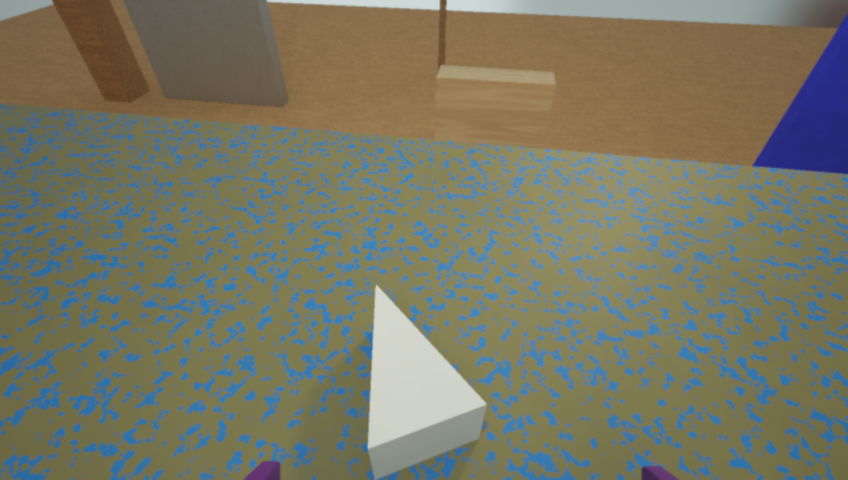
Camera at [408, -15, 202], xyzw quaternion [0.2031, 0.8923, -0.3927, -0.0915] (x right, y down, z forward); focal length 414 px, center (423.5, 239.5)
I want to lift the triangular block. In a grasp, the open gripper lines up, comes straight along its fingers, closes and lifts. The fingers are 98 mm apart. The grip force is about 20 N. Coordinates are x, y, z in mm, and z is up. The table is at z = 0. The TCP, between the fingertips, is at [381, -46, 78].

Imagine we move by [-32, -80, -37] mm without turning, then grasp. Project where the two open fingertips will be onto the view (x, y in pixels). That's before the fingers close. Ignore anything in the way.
[331, 308] and [533, 310]

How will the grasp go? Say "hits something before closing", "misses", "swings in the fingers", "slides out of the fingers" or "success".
misses

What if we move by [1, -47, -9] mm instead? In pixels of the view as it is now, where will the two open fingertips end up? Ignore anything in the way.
[257, 356] and [529, 359]

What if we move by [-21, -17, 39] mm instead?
[316, 313] and [704, 317]
